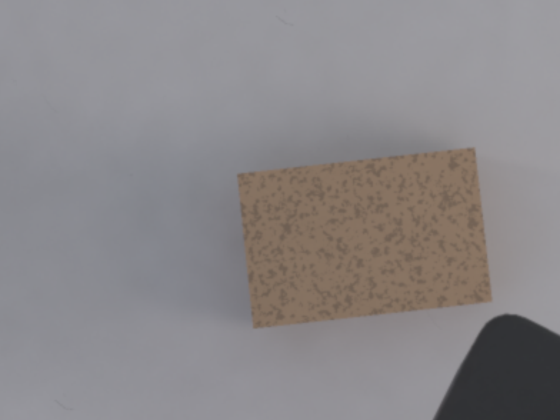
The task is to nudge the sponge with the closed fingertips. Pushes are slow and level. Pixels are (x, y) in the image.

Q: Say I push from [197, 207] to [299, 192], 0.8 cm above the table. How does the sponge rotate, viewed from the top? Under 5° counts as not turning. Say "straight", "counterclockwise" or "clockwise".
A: clockwise
